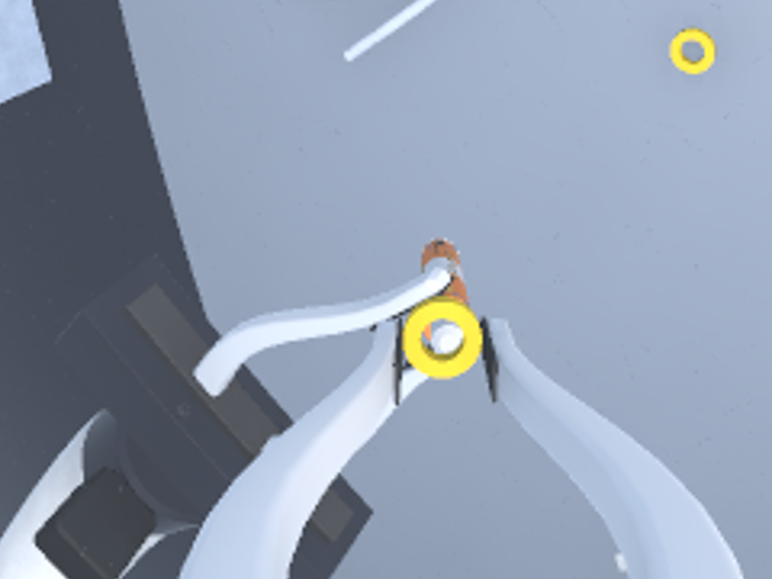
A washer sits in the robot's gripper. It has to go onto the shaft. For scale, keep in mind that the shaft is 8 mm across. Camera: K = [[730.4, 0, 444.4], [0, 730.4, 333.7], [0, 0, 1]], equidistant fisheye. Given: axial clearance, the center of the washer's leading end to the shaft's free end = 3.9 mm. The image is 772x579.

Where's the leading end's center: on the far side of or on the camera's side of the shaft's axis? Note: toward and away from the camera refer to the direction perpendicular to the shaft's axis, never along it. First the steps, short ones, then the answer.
Leading end at (441, 333), shaft at (448, 343)
Gap along the axis ≈ 3.9 mm
Pushed straight on, it lands at (441, 328)
Its miss has a component of 16.3 px towards the camera
Scale that way ≈ 4.15 px/mm
Offset = 16.3 / 4.15 = 3.9 mm
=> camera's side

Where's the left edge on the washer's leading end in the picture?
(403, 336)

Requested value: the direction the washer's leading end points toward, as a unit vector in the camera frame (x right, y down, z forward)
[-0.03, -0.25, 0.97]
